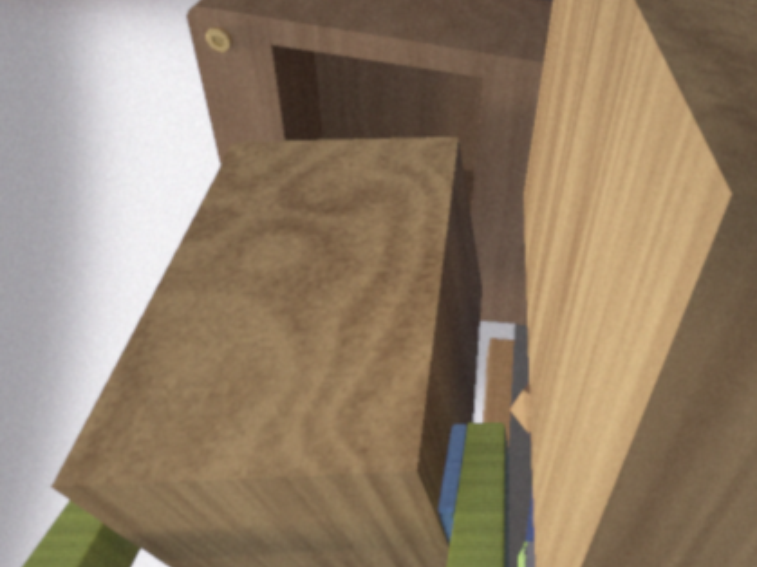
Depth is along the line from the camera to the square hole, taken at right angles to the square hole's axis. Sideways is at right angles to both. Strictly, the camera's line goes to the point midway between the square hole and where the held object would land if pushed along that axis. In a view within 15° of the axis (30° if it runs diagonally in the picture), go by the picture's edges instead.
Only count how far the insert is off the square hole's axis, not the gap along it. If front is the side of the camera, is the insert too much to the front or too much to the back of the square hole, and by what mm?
Too much to the back, 5.6 mm.
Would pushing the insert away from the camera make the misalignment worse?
Yes
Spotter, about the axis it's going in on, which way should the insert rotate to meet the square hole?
Clockwise
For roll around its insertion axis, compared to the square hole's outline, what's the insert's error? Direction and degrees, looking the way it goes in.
Counterclockwise 11°
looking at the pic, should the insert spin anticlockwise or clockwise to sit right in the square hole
clockwise
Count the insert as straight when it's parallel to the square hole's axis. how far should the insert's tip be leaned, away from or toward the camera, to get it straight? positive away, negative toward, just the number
+6°
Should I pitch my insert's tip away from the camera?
Yes.
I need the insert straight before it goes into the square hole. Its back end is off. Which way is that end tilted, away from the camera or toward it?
Away from the camera.
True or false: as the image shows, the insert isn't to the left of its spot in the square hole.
True
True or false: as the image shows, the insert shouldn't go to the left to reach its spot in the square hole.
False
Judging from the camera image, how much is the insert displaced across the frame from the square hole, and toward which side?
2.2 mm toward the right
